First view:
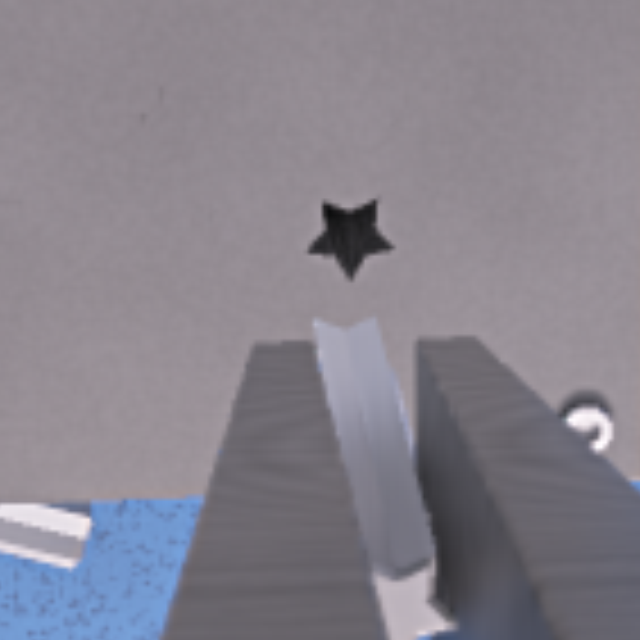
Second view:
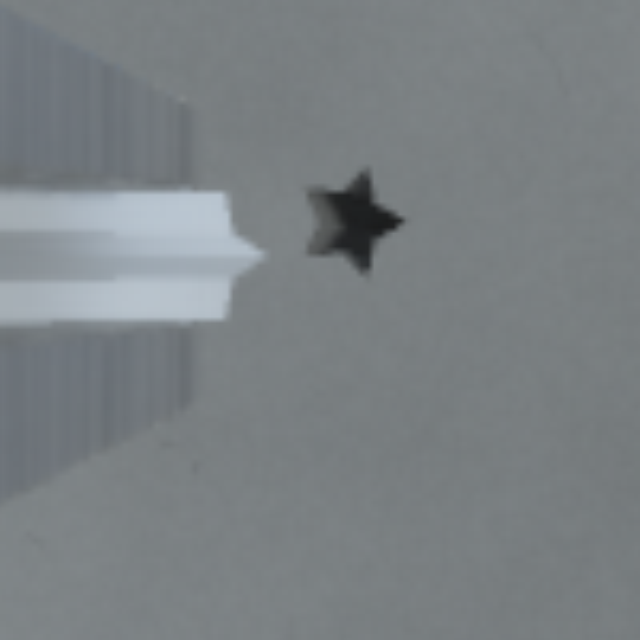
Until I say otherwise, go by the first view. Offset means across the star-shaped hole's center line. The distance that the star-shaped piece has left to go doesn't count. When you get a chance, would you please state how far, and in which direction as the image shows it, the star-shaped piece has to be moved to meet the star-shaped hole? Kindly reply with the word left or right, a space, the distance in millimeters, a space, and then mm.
right 2.6 mm
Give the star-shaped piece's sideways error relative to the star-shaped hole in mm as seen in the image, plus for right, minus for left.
-2.6 mm
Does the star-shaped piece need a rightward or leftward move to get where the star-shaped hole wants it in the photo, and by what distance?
Rightward, 2.6 mm
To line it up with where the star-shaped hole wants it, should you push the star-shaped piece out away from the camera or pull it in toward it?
Push out
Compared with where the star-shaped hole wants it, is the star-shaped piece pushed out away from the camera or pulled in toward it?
Pulled in
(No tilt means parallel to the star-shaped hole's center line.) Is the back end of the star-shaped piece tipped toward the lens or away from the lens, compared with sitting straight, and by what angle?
Toward the lens, 4°
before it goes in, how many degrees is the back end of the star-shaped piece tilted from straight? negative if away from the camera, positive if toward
+4°
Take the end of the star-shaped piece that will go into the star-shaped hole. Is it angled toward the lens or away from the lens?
Away from the lens
